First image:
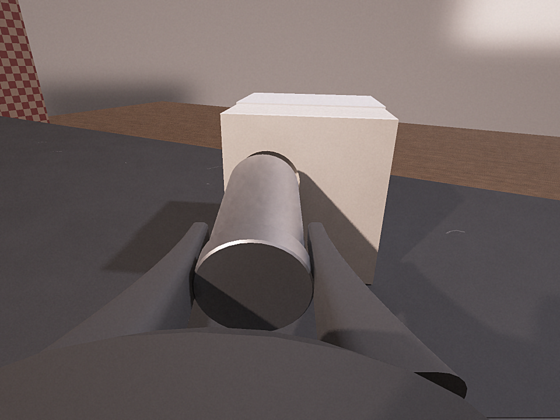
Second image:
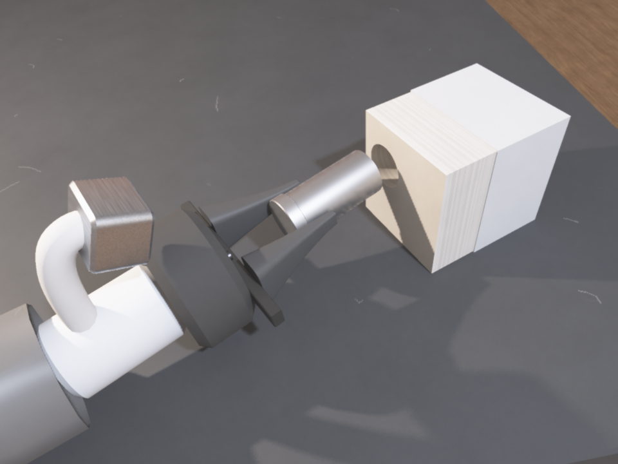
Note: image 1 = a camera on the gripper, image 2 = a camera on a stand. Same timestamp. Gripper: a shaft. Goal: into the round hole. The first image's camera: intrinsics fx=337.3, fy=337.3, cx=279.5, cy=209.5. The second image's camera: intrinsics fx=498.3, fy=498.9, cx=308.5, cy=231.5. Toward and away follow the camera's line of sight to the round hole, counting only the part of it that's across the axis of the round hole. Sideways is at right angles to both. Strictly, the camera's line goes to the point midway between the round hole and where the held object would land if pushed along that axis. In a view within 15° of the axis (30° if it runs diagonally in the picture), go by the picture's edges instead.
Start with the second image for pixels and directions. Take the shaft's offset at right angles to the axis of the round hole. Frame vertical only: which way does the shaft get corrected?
Toward the bottom
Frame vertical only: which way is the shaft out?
Toward the top
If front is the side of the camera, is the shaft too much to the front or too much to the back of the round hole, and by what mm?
Too much to the front, 1.7 mm.
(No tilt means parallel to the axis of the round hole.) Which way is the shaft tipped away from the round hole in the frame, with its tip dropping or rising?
rising
